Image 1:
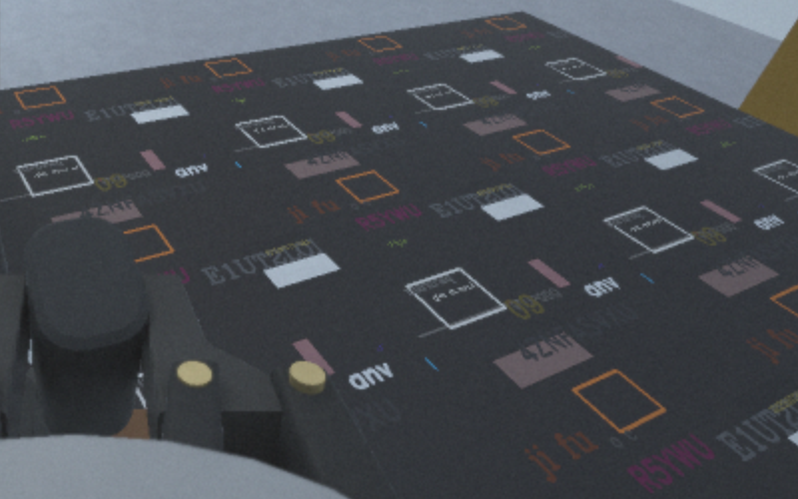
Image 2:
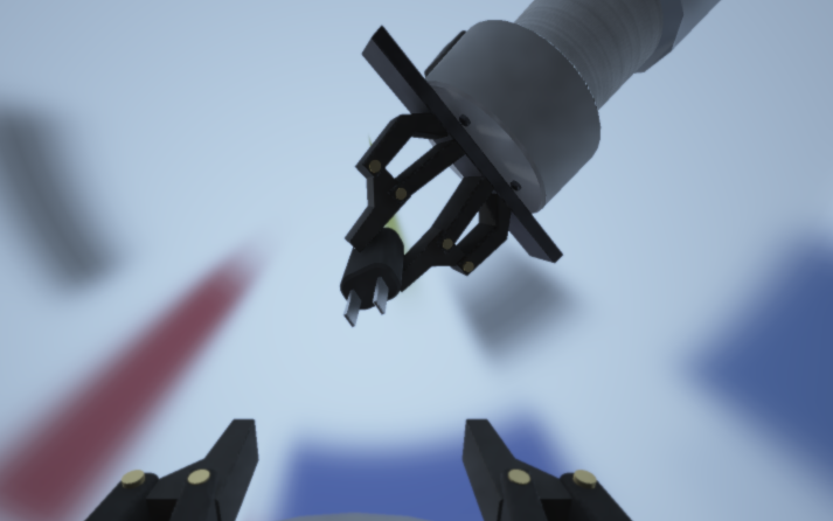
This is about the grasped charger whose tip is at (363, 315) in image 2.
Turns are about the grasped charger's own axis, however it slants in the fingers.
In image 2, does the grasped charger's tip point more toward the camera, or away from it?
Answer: Toward
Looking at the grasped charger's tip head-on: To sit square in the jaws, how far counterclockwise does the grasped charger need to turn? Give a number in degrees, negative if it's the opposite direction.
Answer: 14
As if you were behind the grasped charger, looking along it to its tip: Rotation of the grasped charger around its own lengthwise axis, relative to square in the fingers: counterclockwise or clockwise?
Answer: Counterclockwise
